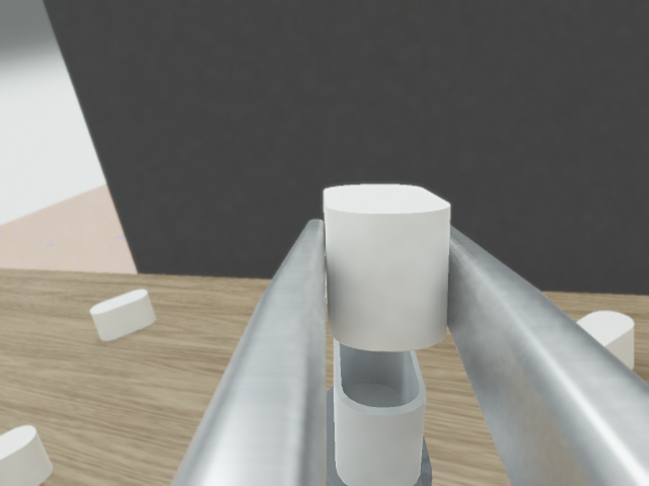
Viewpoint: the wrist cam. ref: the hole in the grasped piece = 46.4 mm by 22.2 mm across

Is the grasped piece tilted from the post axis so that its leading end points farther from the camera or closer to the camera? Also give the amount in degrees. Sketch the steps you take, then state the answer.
Leading end at (379, 310)
20 mm back along its center line: (379, 226)
If it were straight, that would be at (382, 230)
The difference has a component of 3.9 px farther from the camera
At about 1.42 px/mm, that's 3.9 / 1.42 = 2.7 mm
Its rear end leans asin(2.7 / 20) = 8° that way, so its leading end points closer to the camera
Answer: Closer, 8°
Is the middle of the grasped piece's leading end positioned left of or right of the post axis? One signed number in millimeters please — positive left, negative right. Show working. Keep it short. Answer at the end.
Leading end at (379, 310), post at (375, 358)
Gap along the axis ≈ 15.7 mm
Pushed straight on, it lands at (377, 367)
Its miss has a component of 1.8 px right
Scale that way ≈ 4.03 px/mm
Offset = 1.8 / 4.03 = 0.4 mm
Answer: -0.4
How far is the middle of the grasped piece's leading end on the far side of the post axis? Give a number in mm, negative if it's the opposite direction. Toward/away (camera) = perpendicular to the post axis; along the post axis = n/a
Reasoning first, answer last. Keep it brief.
Leading end at (379, 310), post at (375, 358)
Gap along the axis ≈ 15.7 mm
Pushed straight on, it lands at (377, 367)
Its miss has a component of 8.8 px closer to the camera
Scale that way ≈ 2.2 px/mm
Offset = 8.8 / 2.2 = 4.0 mm
Answer: -4.0
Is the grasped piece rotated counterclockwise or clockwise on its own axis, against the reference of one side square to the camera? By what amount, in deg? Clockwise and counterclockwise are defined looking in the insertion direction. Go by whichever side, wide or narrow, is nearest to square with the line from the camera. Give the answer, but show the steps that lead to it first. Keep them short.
Across its leading end, its midline runs from (327, 311) to (431, 308)
Square to the camera, that would run from (327, 309) to (432, 310)
So it's rolled about 7° counterclockwise
Answer: Counterclockwise, 7°
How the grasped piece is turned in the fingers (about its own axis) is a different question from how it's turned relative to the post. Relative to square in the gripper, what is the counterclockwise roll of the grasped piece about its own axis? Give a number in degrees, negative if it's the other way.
1
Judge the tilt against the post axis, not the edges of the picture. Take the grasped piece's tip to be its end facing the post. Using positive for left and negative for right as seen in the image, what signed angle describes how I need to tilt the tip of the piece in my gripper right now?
2°
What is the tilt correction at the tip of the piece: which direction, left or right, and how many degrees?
Left, 2°
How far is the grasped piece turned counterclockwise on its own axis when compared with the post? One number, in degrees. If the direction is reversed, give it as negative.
1
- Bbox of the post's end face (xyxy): [334, 316, 426, 415]
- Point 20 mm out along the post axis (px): (378, 286)
